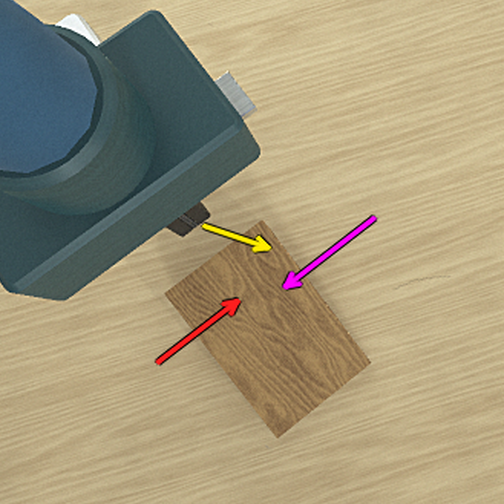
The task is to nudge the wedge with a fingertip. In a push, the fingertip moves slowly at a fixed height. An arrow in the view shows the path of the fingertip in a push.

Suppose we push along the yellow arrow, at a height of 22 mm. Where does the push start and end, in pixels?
From (204, 226) to (268, 247)

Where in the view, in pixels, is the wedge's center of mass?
(257, 310)

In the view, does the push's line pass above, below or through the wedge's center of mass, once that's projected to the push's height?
Above it

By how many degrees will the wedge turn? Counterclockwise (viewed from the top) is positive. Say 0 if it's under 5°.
-18
